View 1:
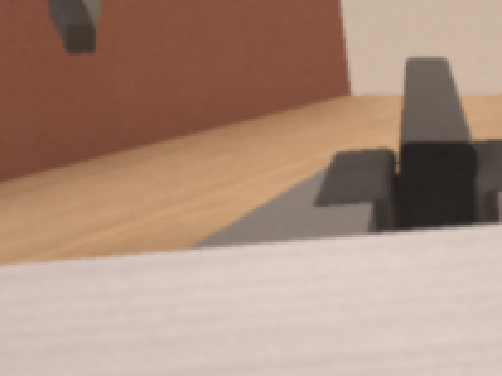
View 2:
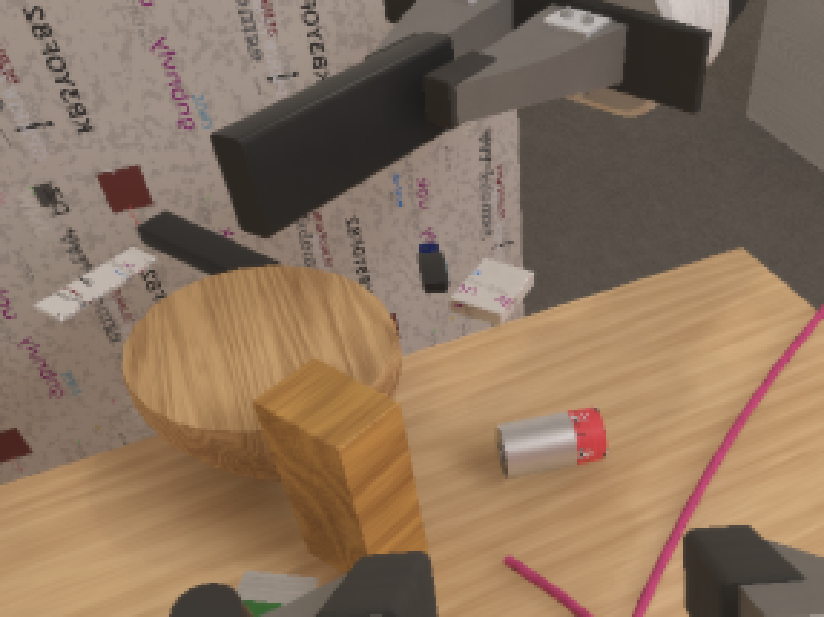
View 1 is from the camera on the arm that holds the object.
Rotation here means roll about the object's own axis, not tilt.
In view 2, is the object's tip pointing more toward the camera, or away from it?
Toward
